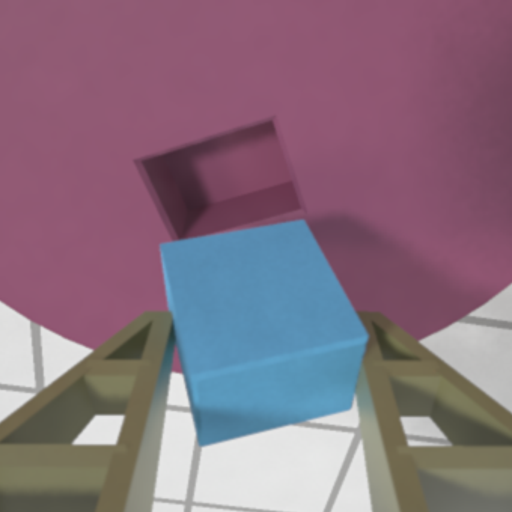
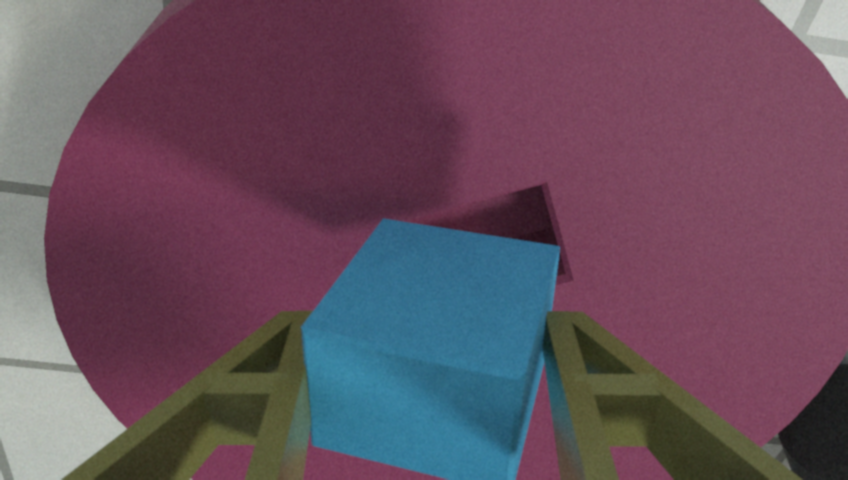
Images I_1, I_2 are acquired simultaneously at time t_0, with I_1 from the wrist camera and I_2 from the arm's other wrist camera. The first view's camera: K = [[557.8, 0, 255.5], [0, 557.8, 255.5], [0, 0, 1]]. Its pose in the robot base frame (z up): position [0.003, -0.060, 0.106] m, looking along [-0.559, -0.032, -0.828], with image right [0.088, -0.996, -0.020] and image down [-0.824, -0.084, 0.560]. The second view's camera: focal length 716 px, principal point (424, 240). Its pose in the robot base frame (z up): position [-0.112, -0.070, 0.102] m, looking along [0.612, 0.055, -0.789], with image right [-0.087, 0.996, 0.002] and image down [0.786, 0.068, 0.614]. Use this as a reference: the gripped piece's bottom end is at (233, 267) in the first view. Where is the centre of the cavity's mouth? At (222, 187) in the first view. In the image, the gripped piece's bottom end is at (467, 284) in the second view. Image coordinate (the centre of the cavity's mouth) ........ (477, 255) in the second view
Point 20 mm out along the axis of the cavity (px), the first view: (213, 249)
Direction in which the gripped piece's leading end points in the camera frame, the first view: [-0.27, -0.65, 0.71]
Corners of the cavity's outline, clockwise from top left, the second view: (383, 231), (542, 188), (566, 277), (421, 313)
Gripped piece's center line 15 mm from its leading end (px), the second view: (435, 353)
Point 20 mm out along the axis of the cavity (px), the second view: (486, 350)
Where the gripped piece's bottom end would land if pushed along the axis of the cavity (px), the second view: (462, 218)
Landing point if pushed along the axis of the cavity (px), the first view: (237, 221)
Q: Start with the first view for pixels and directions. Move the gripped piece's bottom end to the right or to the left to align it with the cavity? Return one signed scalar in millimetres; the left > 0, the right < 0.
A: +3.5
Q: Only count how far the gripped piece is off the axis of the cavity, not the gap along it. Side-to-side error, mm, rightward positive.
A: 3.5 mm
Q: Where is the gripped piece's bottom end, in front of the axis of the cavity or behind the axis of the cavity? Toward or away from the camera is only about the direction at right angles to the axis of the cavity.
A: Behind
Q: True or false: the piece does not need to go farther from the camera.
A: True
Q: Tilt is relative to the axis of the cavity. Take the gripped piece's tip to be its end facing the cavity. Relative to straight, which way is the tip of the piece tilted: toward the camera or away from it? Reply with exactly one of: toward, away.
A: toward
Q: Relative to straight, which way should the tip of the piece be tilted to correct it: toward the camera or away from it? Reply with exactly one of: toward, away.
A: away
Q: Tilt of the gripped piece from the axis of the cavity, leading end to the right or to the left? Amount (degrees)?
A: 18 degrees left
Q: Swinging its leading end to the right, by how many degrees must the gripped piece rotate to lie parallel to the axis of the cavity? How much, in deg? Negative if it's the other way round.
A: +18
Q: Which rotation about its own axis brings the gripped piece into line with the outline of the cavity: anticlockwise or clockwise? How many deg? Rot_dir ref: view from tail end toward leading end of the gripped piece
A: 18 degrees anticlockwise
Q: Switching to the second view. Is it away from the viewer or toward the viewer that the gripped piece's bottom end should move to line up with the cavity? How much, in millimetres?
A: 7.3 mm away
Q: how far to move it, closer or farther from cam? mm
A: farther, 7.3 mm
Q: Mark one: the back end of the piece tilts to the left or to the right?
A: left
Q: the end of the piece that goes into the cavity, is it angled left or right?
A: right
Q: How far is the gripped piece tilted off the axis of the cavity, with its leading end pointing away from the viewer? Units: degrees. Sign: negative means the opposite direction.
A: +10
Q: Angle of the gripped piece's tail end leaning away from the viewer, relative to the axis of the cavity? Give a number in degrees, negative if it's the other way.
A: -10
